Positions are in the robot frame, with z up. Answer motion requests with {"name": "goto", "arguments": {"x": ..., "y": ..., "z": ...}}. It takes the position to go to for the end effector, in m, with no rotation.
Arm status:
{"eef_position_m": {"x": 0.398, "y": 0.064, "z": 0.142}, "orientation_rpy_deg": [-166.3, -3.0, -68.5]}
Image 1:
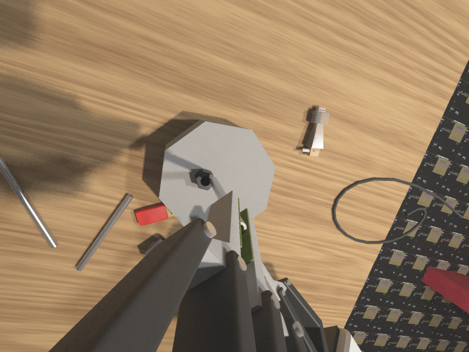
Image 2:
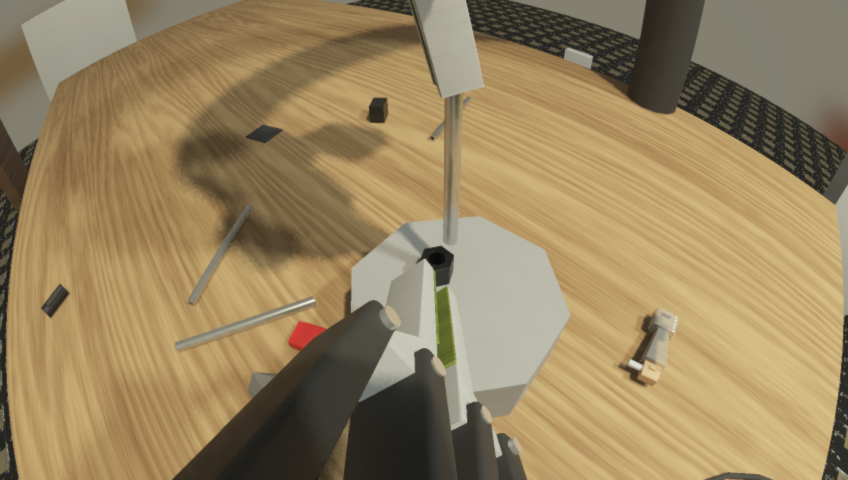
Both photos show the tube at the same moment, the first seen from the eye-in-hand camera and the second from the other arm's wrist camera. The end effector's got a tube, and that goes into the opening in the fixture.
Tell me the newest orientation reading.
[-166.3, -3.0, -68.5]
